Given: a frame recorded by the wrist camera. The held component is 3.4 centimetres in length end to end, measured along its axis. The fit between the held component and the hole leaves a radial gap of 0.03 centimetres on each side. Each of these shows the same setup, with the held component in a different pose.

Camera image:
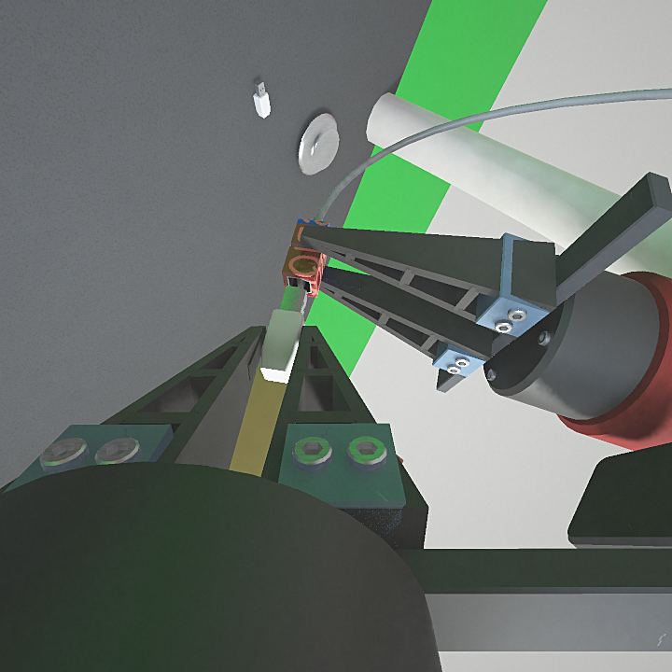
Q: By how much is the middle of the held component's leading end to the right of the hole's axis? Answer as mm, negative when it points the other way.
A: -0.2
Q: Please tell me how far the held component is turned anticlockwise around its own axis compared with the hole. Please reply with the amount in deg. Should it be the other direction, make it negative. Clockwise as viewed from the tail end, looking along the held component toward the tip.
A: 0
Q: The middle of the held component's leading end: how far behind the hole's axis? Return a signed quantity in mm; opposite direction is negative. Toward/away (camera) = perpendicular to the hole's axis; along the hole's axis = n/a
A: 0.0
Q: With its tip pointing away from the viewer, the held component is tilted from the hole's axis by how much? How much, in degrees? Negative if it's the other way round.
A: -1
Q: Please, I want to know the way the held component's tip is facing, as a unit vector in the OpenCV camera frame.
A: [0.17, -0.85, 0.49]
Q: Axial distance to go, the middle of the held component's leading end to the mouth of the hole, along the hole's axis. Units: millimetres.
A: 3.4 mm

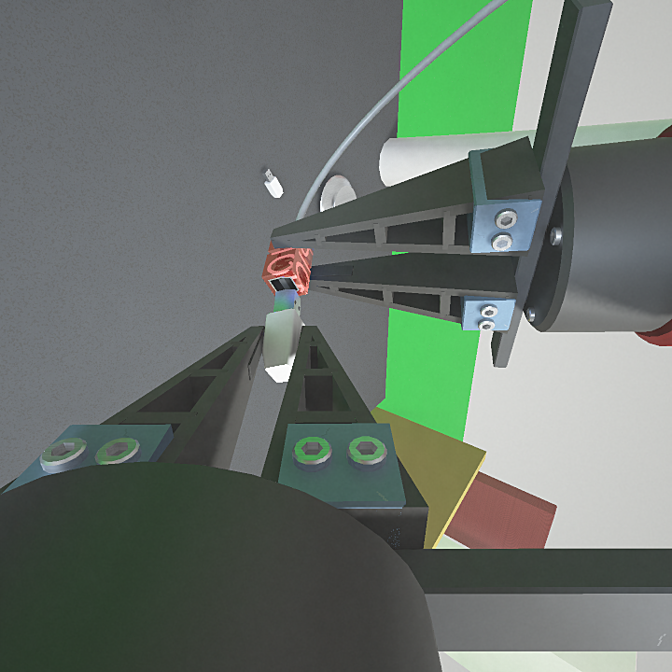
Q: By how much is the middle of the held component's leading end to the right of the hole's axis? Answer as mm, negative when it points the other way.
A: 2.2
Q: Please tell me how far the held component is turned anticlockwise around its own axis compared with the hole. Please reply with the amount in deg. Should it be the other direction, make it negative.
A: -3
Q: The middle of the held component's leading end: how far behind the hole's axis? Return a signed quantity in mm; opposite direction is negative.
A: 3.7
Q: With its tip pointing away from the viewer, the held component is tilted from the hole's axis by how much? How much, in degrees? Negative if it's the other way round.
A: -1
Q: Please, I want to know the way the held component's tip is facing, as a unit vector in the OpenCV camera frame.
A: [-0.01, -0.80, 0.60]
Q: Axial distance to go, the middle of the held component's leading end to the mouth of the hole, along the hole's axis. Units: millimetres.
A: 0.9 mm

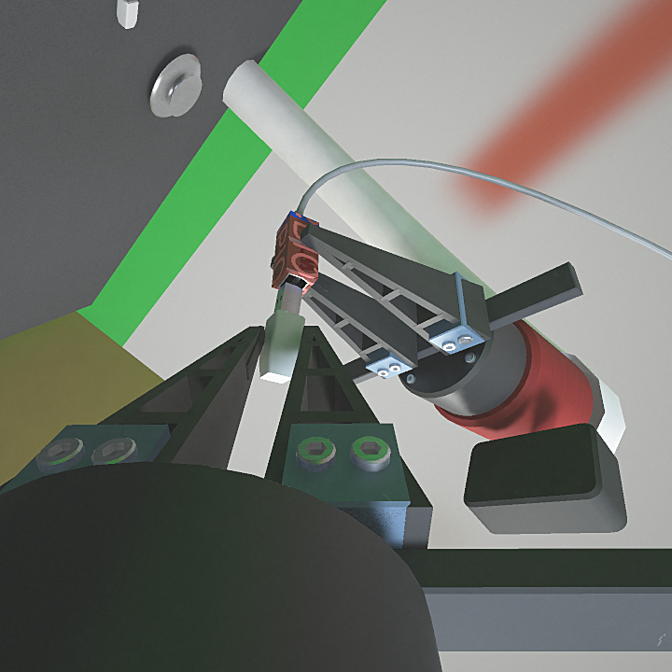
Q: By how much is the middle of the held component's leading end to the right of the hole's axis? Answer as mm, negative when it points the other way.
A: -1.1
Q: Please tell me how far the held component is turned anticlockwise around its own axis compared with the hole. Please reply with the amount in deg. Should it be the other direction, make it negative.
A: 2
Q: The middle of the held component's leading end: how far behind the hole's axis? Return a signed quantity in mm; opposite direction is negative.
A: 2.2
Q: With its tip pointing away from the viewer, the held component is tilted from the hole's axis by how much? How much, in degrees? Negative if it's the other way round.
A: -8
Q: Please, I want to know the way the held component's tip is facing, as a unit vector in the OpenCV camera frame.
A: [0.11, -0.92, 0.38]
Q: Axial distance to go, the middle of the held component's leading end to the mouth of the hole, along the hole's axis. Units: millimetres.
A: 0.9 mm

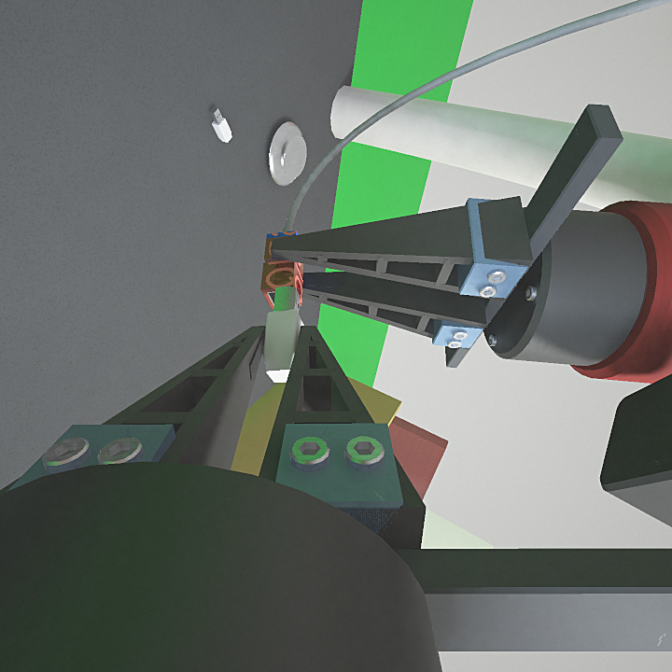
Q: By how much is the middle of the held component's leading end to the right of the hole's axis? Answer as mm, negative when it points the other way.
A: 2.3
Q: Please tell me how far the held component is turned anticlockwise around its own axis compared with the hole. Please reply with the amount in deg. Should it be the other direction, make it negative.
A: 1
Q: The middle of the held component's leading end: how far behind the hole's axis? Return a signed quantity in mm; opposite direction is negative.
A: -4.6
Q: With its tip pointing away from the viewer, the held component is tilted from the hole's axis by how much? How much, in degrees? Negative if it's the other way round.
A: 0
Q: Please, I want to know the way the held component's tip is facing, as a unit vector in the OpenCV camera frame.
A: [0.00, -0.87, 0.50]
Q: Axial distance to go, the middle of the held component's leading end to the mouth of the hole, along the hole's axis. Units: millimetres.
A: 0.1 mm

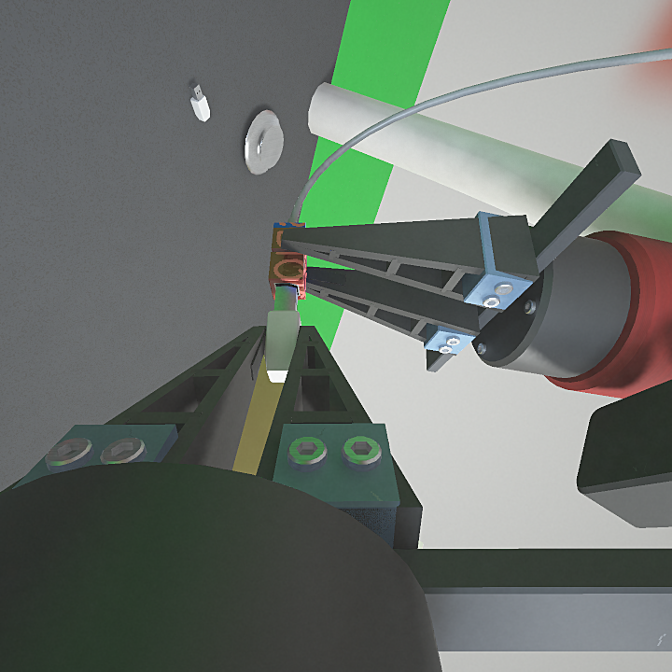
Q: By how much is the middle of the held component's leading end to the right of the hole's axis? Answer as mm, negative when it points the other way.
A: 0.0
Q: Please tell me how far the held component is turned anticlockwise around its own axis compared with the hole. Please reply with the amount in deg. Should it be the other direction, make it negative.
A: 0
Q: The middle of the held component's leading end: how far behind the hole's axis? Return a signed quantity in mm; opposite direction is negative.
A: 0.0
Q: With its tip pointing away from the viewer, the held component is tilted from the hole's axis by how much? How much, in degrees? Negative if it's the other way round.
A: 0
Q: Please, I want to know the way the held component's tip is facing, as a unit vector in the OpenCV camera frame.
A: [0.00, -0.87, 0.49]
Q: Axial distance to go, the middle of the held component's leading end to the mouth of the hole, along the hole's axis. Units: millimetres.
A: 0.8 mm

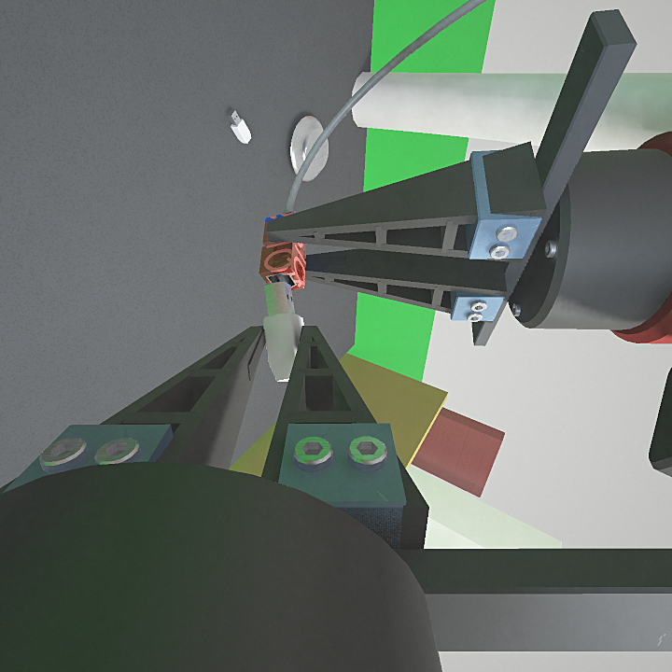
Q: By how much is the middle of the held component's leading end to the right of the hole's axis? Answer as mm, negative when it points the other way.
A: -1.4
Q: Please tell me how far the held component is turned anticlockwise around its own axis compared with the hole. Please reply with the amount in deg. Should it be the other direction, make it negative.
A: 1
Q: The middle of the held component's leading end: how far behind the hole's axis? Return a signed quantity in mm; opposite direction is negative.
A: -2.7
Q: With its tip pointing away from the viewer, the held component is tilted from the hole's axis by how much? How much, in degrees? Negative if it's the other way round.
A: -17
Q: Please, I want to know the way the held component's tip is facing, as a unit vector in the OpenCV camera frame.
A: [-0.17, -0.97, 0.18]
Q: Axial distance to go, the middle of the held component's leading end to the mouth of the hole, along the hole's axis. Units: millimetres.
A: 3.8 mm

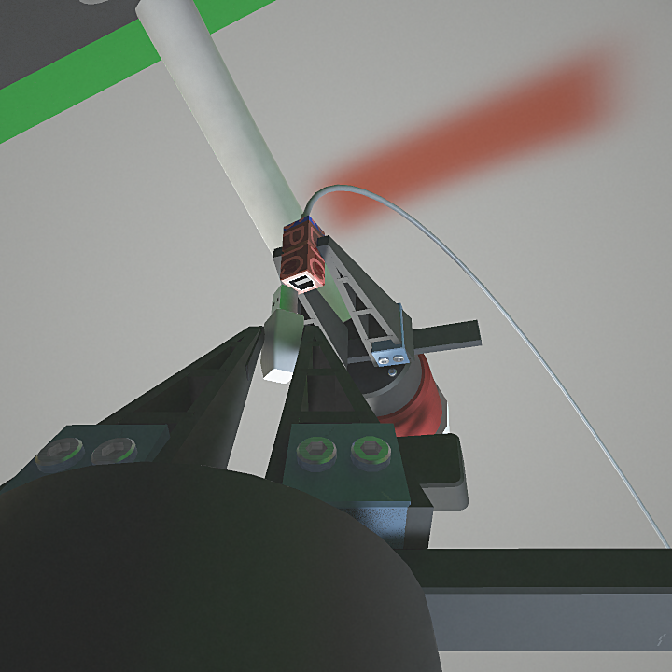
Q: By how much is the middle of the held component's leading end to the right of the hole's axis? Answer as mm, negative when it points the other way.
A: -6.1
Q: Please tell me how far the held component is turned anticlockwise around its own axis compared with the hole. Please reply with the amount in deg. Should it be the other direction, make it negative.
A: 29
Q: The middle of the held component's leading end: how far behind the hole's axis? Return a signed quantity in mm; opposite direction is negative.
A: -6.9
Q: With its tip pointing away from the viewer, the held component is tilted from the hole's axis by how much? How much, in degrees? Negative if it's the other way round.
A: 2
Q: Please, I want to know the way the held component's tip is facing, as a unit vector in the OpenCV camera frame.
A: [0.00, -0.87, 0.49]
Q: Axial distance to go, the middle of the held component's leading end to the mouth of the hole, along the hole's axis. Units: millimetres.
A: 9.3 mm

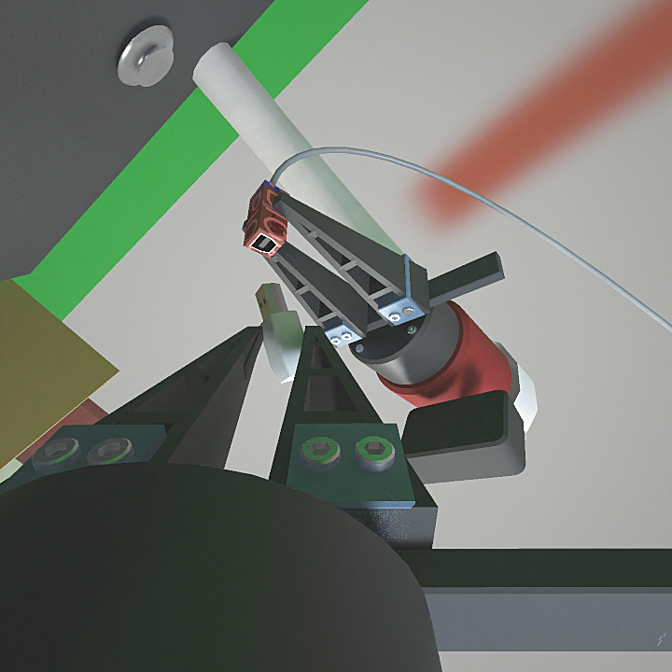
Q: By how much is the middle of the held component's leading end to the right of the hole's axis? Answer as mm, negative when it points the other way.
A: 3.0
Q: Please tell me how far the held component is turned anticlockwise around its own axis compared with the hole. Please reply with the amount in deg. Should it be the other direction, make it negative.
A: 11
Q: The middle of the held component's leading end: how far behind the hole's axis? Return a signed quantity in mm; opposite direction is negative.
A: -7.0
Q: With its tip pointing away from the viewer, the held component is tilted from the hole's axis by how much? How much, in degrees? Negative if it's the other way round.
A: -12
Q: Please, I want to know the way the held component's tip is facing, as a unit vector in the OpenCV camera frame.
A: [-0.32, -0.93, 0.21]
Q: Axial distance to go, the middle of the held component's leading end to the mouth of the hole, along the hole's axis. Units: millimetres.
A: 26.4 mm
